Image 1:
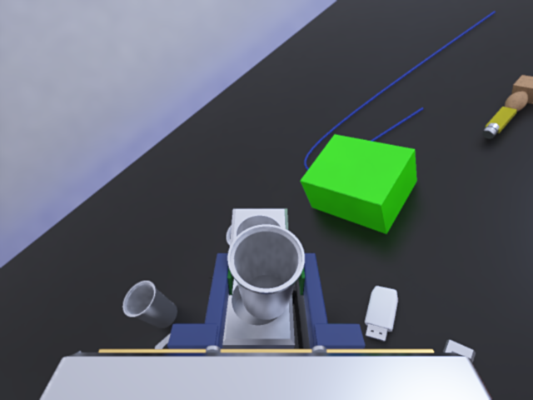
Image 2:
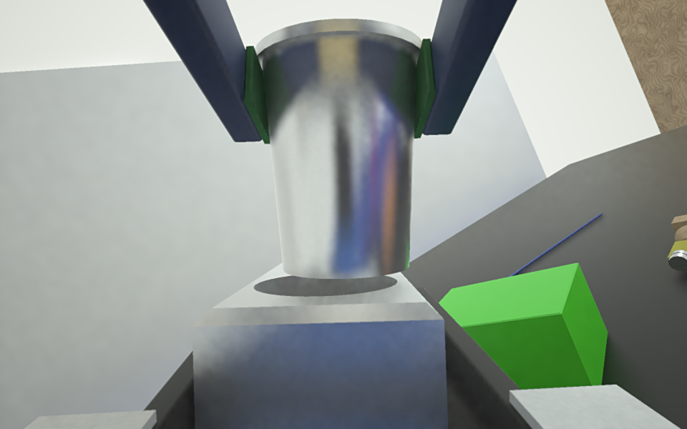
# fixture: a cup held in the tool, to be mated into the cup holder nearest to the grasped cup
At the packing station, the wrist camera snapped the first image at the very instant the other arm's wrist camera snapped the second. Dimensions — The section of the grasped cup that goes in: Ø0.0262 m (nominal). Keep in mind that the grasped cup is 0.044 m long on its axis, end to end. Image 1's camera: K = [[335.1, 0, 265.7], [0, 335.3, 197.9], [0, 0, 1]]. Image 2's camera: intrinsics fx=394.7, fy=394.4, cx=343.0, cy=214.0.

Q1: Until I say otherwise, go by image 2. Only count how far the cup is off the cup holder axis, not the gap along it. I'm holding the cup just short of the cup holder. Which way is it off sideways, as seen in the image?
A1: Right.

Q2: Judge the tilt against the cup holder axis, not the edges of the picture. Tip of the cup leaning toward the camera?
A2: No
